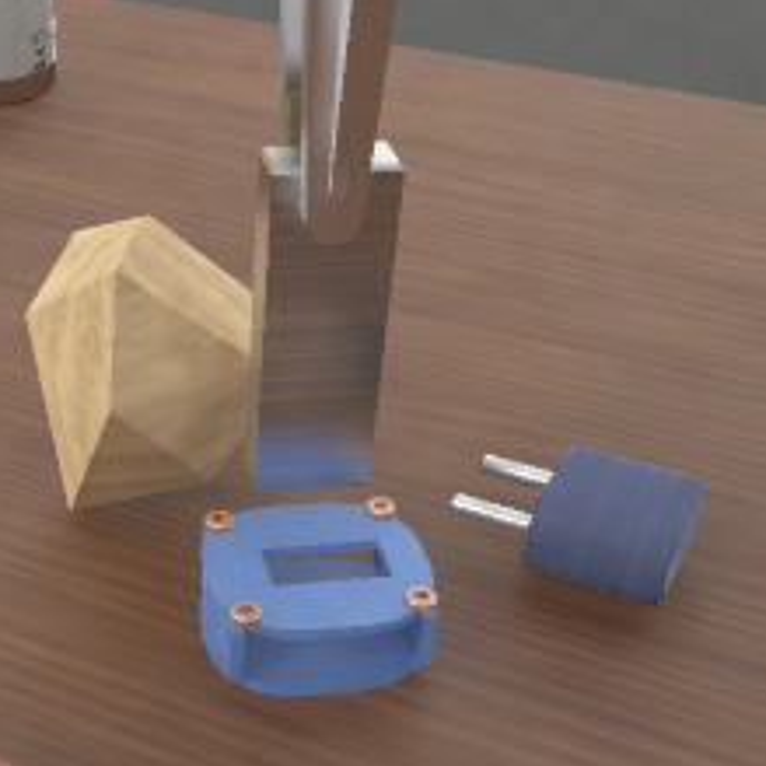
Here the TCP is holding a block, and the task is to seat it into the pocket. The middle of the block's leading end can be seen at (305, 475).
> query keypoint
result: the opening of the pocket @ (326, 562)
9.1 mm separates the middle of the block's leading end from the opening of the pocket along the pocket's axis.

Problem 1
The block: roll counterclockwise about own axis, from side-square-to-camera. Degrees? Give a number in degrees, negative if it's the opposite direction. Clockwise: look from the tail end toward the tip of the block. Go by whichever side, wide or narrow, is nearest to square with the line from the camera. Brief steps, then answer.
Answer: Across its tip, its midline runs from (254, 479) to (357, 471)
Square to the camera, that would run from (253, 471) to (358, 478)
So it's rolled about 15° counterclockwise
Answer: 15
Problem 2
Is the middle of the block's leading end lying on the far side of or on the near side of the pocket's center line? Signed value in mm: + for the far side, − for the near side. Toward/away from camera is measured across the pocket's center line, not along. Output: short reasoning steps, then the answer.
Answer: Tip at (305, 475), pocket at (326, 562)
Gap along the axis ≈ 9.1 mm
Pushed straight in, it lands at (302, 512)
Its miss has a component of 48.2 px to the far side
Scale that way ≈ 2.74 px/mm
Offset = 48.2 / 2.74 = 17.6 mm
Answer: 17.6
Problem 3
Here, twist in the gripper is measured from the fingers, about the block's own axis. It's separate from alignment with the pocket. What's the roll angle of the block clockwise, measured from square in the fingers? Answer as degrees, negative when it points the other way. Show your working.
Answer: Across its tip, its midline runs from (254, 479) to (357, 471)
Square in the fingers, that would run from (254, 479) to (357, 471)
So it's rolled about 0°
Answer: 0
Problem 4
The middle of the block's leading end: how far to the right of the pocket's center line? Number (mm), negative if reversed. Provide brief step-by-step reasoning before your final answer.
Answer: Tip at (305, 475), pocket at (326, 562)
Gap along the axis ≈ 9.1 mm
Pushed straight in, it lands at (302, 512)
Its miss has a component of 28.2 px left
Scale that way ≈ 4.82 px/mm
Offset = 28.2 / 4.82 = 5.9 mm
Answer: -5.9
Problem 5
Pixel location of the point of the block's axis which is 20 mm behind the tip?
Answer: (312, 388)
